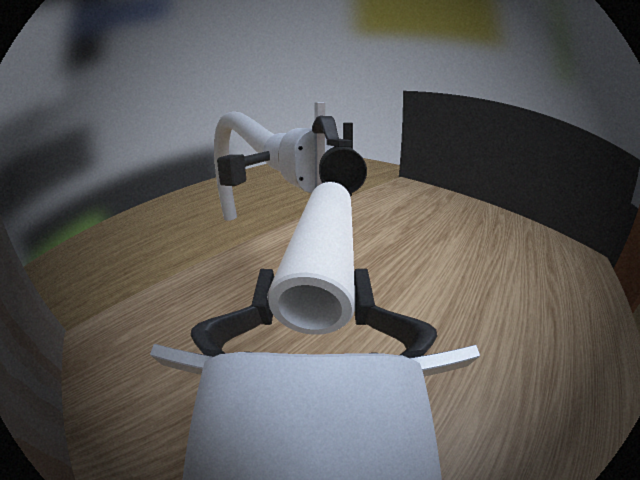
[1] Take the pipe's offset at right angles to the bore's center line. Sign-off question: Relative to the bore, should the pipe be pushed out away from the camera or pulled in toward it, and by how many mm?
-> In toward the camera, 21 mm

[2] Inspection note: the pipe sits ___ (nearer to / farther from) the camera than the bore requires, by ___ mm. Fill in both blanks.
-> Farther from, 21 mm

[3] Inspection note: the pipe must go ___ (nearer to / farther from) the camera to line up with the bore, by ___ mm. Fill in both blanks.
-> Nearer to, 21 mm

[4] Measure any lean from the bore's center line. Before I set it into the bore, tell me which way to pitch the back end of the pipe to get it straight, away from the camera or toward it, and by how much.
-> Away from the camera by 2°

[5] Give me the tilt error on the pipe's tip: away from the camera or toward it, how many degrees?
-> Away from the camera, 2°

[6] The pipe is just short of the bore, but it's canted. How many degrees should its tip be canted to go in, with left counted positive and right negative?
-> +6°

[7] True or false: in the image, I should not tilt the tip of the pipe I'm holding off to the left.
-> False

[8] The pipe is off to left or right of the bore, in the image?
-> Left

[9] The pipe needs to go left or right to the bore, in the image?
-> Right
